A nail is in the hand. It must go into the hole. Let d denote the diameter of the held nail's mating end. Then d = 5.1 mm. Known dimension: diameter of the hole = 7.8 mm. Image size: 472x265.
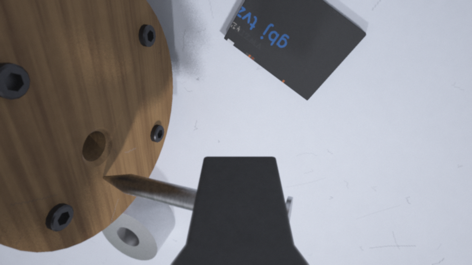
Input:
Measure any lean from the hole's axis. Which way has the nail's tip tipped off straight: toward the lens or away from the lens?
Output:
Away from the lens, by 2.1°.

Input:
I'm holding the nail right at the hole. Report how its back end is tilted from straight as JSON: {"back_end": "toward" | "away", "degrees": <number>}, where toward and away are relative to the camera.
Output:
{"back_end": "toward", "degrees": 2.1}

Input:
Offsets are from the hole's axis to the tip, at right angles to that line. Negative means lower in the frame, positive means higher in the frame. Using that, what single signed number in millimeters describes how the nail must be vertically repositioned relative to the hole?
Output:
+6.9 mm

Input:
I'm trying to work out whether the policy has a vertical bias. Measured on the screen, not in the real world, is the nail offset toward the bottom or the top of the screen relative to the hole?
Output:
Bottom

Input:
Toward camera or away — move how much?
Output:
6.0 mm toward the camera.

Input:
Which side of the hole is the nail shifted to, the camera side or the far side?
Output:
The far side, 6.0 mm.

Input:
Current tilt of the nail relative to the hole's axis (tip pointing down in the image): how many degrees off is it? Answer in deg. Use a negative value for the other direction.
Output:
2.3
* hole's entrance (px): (98, 147)
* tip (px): (103, 177)
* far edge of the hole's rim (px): (107, 150)
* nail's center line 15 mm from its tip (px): (153, 189)

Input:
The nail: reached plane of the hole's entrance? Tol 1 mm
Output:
yes
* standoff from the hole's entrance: 0.2 mm
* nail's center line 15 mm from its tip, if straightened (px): (153, 192)
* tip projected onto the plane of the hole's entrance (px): (103, 177)
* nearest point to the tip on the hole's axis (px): (98, 147)
